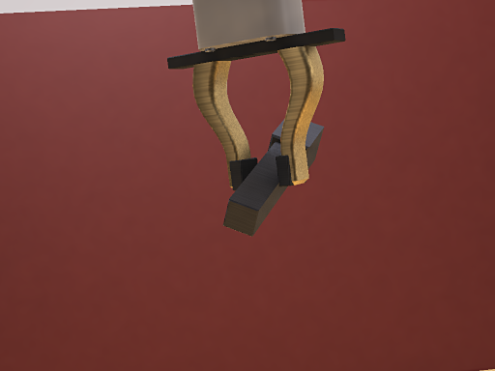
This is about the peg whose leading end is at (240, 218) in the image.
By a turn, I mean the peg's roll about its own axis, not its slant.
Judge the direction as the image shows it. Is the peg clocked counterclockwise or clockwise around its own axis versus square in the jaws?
clockwise
